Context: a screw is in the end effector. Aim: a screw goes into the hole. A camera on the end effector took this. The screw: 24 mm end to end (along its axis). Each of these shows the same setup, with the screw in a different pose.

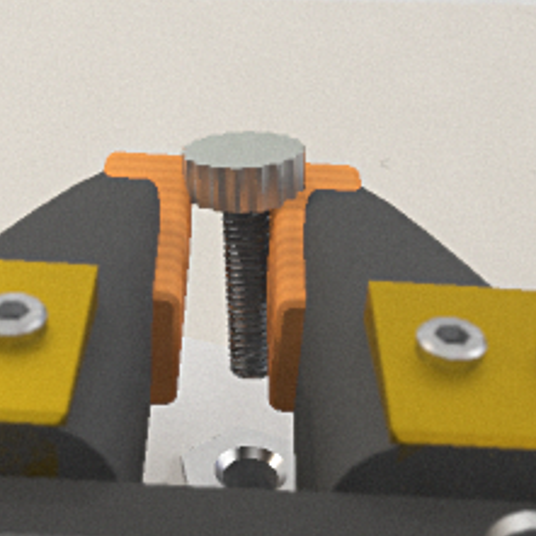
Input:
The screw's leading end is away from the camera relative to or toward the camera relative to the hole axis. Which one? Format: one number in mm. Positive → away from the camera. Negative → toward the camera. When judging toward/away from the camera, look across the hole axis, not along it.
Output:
+7.2
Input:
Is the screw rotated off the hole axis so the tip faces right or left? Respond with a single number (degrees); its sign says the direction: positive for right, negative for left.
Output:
+6
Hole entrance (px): [251, 470]
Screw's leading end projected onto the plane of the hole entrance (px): [248, 425]

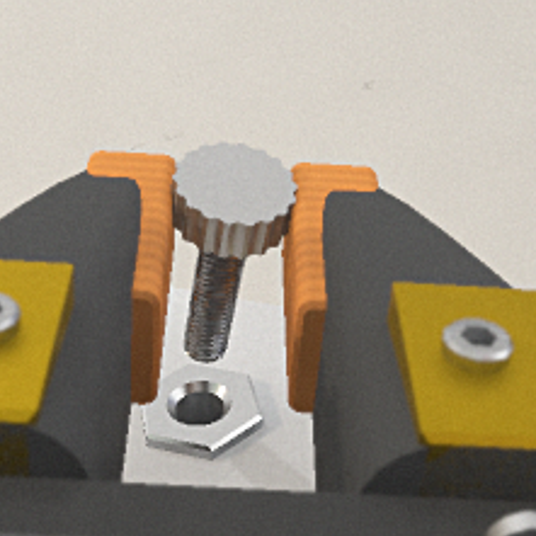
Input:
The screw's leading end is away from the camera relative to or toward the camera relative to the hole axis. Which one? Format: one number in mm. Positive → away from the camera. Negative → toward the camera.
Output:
-0.8
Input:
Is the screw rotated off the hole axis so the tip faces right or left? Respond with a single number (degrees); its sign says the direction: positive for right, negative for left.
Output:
-10
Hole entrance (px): [199, 402]
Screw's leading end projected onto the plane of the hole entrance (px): [209, 406]
